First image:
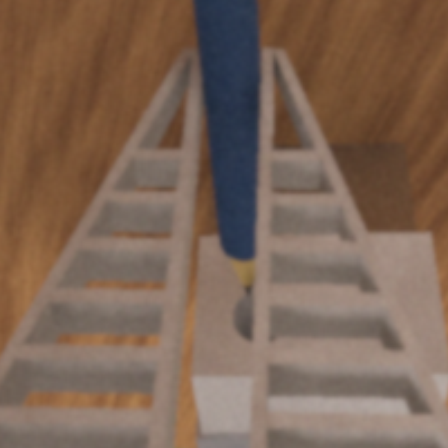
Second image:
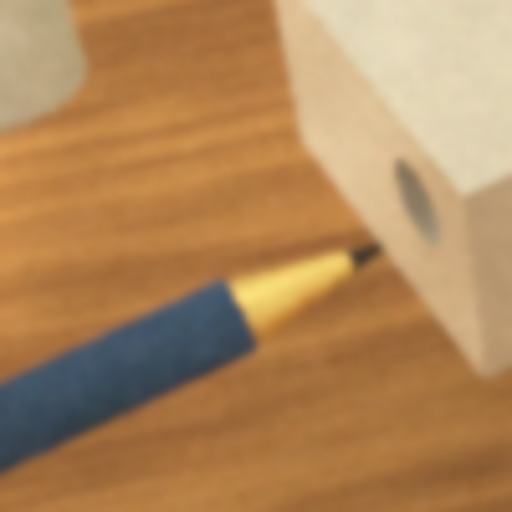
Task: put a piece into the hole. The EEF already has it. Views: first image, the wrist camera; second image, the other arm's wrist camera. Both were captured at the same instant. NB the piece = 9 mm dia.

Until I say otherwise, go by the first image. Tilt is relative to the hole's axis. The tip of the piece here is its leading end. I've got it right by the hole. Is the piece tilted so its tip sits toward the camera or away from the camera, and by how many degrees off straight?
Tip toward the camera, 2.1°
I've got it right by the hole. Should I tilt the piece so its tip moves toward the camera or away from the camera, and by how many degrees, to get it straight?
Tip away from the camera, 2.1°
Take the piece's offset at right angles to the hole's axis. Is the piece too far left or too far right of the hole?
left
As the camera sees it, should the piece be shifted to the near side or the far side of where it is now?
the near side
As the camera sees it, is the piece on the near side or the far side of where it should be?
the far side
